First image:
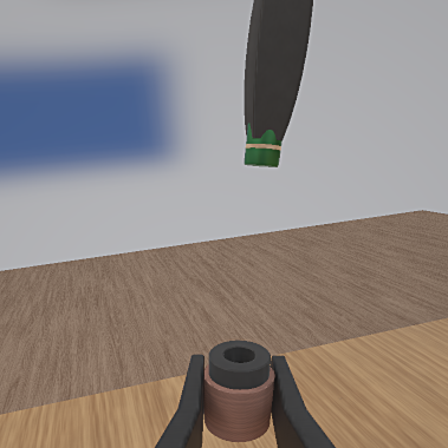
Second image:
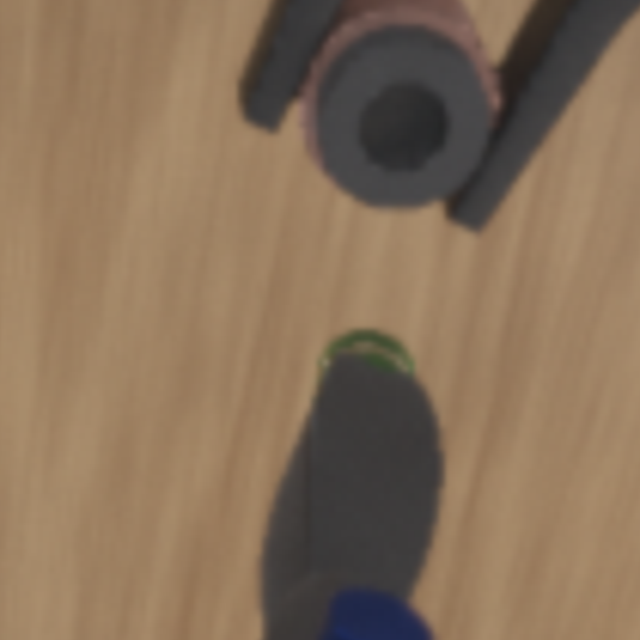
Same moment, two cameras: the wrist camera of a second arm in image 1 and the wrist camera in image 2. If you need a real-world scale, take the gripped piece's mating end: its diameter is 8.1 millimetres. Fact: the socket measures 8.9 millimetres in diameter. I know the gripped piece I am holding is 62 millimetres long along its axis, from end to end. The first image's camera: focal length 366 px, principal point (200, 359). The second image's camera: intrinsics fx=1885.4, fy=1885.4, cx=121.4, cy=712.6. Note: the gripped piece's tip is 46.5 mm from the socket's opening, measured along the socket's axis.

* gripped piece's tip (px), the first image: (261, 165)
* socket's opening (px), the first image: (239, 354)
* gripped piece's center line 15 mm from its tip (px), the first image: (270, 87)
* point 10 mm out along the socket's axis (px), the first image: (240, 321)
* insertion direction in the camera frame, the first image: [0.02, 0.86, 0.51]
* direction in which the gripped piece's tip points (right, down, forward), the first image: [-0.07, 0.90, 0.44]
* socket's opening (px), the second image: (403, 128)
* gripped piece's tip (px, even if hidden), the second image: (365, 371)
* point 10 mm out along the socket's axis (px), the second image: (412, 161)
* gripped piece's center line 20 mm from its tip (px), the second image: (352, 495)
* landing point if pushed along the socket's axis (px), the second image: (334, 179)
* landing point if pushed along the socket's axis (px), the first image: (250, 341)
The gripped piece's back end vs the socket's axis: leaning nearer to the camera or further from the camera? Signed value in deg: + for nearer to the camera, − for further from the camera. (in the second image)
-1
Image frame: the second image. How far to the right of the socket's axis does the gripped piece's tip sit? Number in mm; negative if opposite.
-7.8
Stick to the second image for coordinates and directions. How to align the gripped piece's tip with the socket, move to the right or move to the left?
right
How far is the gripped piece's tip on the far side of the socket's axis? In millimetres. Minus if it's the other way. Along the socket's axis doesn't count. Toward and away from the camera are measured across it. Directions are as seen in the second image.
3.3
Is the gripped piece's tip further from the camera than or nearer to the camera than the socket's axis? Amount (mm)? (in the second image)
3.3 mm further
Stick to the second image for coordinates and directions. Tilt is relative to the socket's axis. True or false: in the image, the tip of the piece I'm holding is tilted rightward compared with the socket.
True
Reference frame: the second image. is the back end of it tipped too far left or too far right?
left
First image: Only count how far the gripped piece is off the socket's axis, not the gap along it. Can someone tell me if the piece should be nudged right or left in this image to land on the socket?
It should be nudged left.
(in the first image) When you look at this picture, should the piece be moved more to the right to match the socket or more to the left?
left
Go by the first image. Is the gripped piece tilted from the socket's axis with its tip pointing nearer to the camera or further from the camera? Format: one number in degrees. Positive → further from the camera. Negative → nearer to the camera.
-5
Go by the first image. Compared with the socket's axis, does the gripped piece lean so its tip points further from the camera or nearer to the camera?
nearer
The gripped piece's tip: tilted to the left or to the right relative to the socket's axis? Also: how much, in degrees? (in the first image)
4° left
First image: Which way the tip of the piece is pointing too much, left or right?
It points too much to the left.
